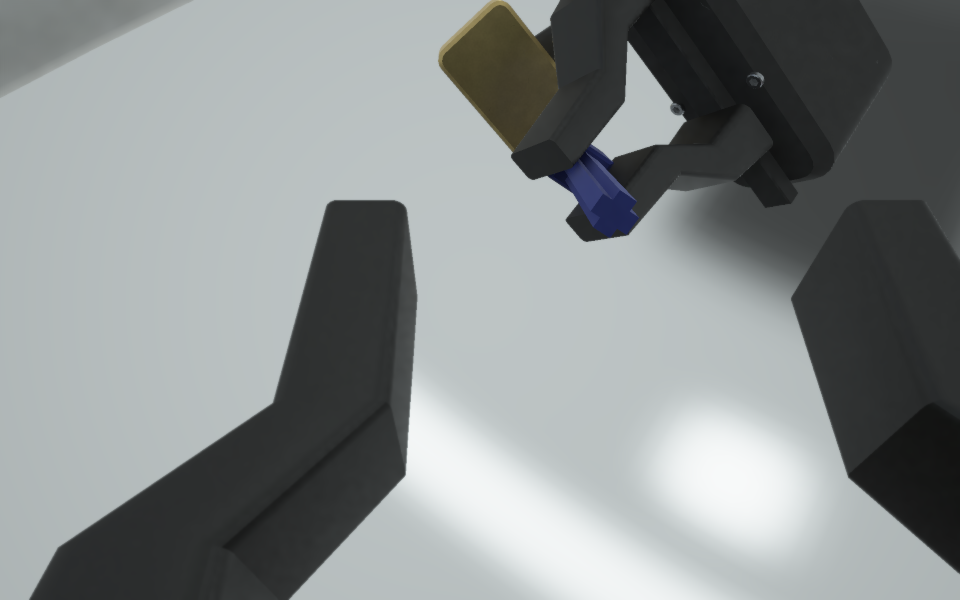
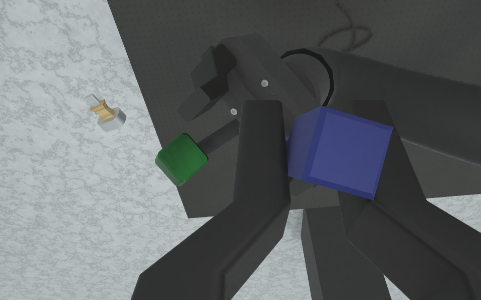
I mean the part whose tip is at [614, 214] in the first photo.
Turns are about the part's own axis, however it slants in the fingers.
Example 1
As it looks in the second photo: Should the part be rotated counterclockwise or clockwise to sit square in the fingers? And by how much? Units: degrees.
Counterclockwise, 16°

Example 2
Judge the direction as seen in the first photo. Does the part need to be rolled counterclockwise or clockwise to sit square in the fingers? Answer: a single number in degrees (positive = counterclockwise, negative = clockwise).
-16

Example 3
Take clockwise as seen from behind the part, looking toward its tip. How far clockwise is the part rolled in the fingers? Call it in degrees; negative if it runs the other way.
16
